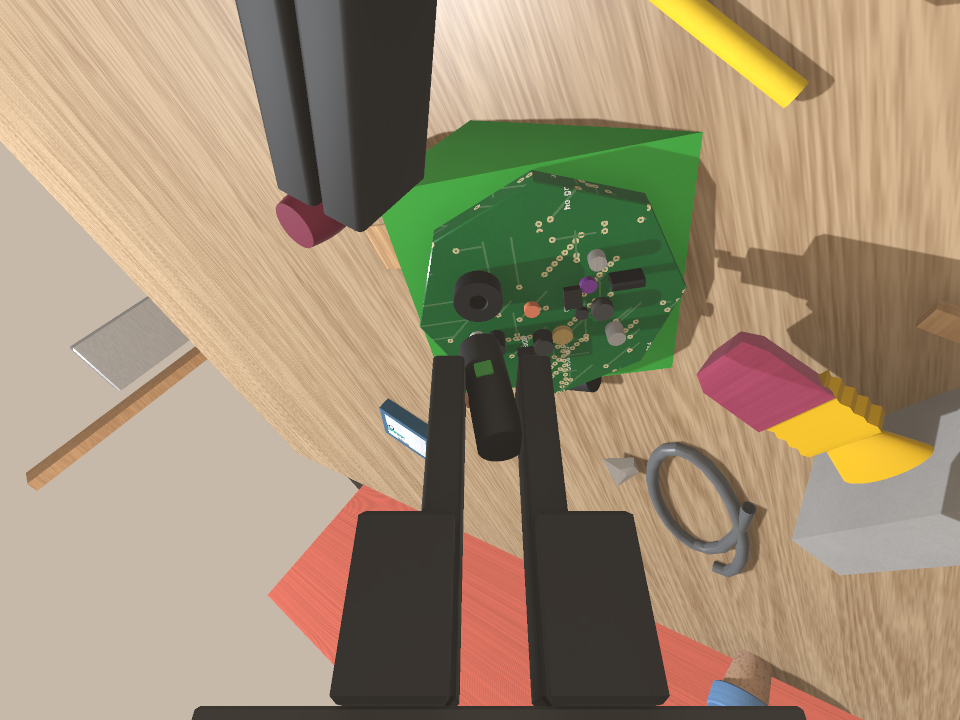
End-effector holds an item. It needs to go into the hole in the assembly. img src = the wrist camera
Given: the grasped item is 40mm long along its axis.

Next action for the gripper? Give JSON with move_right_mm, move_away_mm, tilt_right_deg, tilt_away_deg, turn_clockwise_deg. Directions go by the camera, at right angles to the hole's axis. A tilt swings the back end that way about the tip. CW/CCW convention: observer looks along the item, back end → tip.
{"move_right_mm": 0.3, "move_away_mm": -5.2, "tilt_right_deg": -9, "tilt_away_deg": 1, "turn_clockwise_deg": 0}

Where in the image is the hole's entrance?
(478, 303)

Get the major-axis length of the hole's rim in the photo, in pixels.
18

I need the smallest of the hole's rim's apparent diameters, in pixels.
14

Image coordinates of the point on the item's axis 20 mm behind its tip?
(488, 385)

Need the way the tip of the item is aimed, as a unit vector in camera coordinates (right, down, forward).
[-0.16, -0.69, 0.70]

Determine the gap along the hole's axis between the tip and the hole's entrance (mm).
9.7

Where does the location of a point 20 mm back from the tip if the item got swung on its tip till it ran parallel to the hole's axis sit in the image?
(476, 387)

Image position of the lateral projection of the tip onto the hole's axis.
(478, 323)

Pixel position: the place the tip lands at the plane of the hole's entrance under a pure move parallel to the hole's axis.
(477, 316)
